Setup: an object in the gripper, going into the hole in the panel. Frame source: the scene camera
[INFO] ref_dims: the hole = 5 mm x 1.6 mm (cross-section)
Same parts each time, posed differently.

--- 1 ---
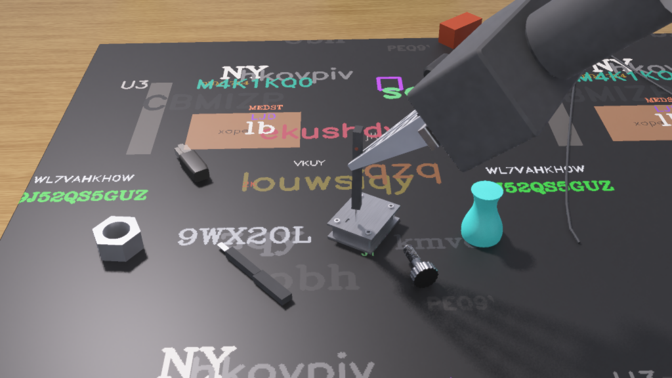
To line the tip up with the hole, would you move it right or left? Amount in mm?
Left, 6.7 mm
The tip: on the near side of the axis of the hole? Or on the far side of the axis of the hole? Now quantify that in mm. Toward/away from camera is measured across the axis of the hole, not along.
Near side, 3.8 mm

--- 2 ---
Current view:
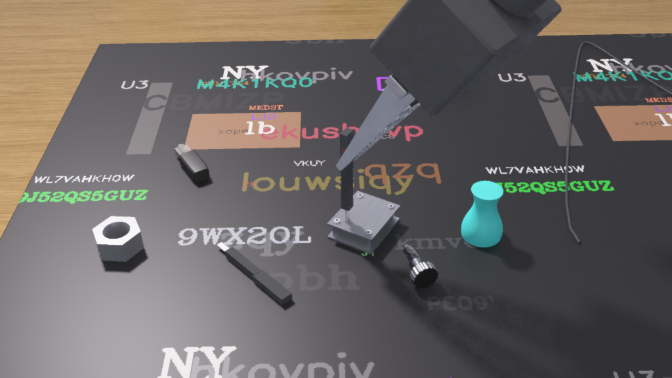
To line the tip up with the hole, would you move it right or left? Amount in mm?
Right, 0.1 mm
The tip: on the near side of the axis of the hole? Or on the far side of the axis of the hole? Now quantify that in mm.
Near side, 0.1 mm

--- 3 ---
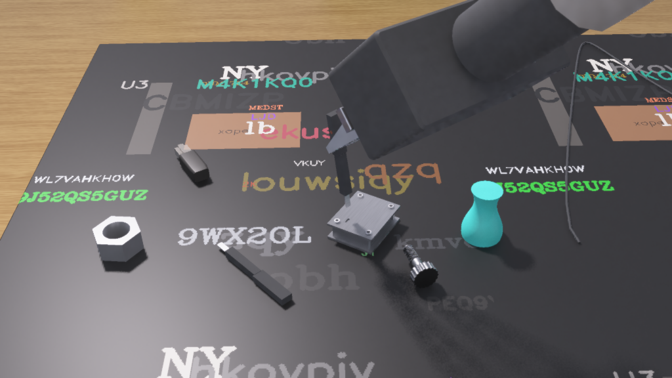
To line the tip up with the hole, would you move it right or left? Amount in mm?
Left, 0.7 mm
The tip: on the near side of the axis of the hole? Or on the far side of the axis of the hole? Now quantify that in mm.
Far side, 3.3 mm

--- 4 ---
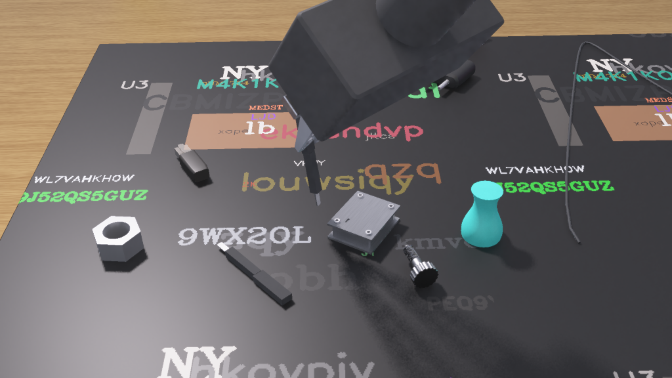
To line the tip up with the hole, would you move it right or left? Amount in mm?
Right, 21.7 mm
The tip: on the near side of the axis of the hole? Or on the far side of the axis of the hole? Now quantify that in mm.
Far side, 11.7 mm

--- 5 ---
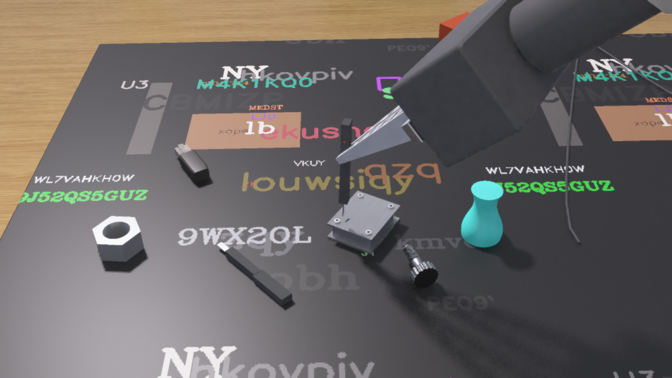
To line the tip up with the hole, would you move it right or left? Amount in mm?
Right, 2.8 mm
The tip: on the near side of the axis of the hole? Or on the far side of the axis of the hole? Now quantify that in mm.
Near side, 4.8 mm
